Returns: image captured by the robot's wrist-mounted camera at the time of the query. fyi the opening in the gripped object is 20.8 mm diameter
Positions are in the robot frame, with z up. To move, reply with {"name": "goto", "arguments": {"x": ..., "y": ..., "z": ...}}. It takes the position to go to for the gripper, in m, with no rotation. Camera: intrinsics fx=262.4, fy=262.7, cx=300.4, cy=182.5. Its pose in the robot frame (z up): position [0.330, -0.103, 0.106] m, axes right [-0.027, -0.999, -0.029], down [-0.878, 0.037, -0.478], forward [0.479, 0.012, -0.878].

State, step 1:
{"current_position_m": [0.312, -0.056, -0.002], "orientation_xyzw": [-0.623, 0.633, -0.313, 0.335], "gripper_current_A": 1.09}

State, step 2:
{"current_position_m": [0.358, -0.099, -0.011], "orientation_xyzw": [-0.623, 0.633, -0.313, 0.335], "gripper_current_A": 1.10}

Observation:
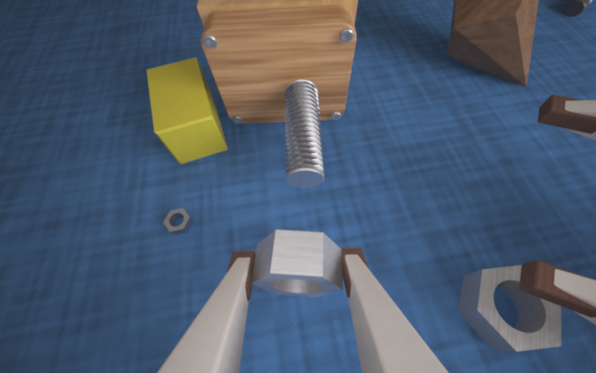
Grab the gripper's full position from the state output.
[0.358, -0.099, -0.011]

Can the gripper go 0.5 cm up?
{"name": "goto", "arguments": {"x": 0.358, "y": -0.099, "z": -0.006}}

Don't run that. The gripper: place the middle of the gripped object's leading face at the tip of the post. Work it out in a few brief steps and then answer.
Now at [0.358, -0.099, -0.011]
Move by [0.033, -0.003, 0.001]
x: 0.358 + 0.033 = 0.391
y: -0.099 - 0.003 = -0.102
z: -0.011 + 0.001 = -0.010
So: {"name": "goto", "arguments": {"x": 0.391, "y": -0.102, "z": -0.010}}
